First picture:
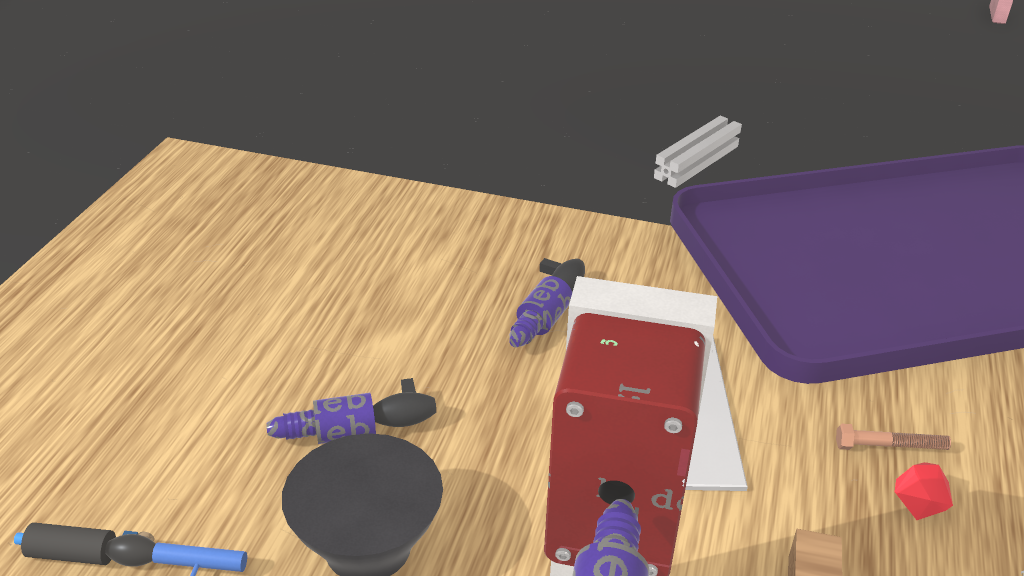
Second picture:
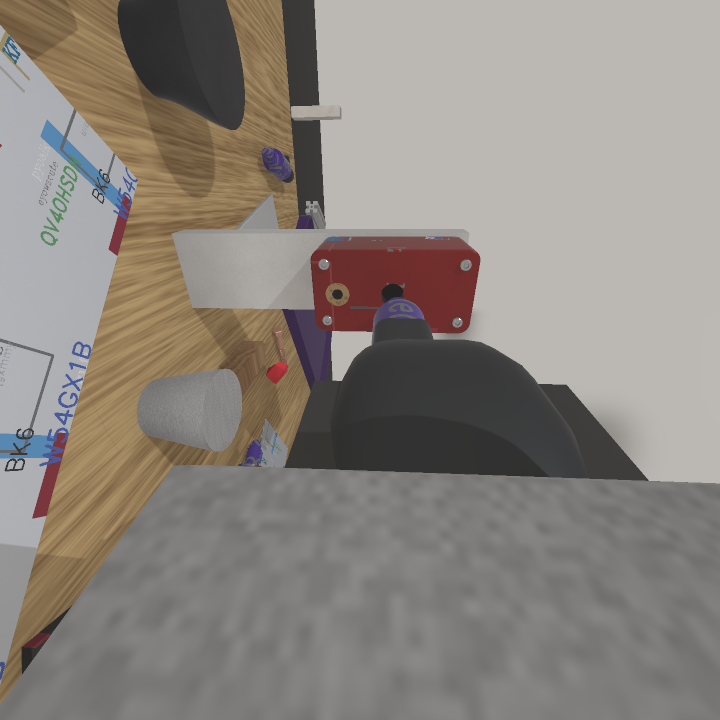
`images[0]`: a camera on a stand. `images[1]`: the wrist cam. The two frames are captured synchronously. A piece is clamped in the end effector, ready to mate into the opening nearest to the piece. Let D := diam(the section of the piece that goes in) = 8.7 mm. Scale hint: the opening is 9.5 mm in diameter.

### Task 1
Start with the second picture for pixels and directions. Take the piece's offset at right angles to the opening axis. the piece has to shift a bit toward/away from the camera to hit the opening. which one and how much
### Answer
toward, 2 mm
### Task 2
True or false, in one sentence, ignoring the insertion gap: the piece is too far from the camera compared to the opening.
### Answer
True, it is too far from the camera.
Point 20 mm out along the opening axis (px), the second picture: [393, 313]
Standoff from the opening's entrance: 5 mm
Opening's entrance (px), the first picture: [616, 493]
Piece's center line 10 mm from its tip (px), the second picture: [397, 313]
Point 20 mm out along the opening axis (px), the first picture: [605, 555]
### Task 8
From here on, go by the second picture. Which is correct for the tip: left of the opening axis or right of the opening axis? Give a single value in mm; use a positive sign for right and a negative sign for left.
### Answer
1
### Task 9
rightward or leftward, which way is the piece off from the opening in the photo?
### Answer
rightward
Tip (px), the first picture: [622, 505]
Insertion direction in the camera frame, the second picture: [0.07, -0.49, 0.87]
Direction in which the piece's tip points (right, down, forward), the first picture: [0.20, -0.59, 0.78]
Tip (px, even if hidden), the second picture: [396, 304]
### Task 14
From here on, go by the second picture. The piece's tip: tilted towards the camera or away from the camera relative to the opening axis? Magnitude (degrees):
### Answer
0.0 deg
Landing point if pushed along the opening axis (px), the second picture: [396, 299]
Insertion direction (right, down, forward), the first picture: [0.20, -0.59, 0.78]
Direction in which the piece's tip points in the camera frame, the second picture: [0.07, -0.49, 0.87]
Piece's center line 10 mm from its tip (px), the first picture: [617, 536]
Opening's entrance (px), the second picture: [392, 295]
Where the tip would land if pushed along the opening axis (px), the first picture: [625, 490]
